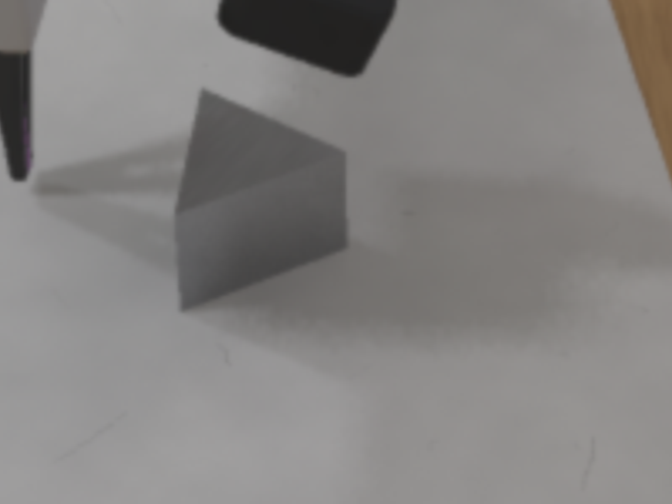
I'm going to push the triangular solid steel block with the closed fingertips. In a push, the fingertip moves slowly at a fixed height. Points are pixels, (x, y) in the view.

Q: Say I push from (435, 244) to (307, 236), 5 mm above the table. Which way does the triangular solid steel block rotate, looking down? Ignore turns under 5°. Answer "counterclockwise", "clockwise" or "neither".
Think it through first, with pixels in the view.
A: In the view, it goes mostly left.
The center of mass is at (242, 199). Projected to the push's height, it's at (244, 233).
The push's line passes through the center of mass.
Pushing left, through the center of mass, slides it with almost no turn.
Answer: neither
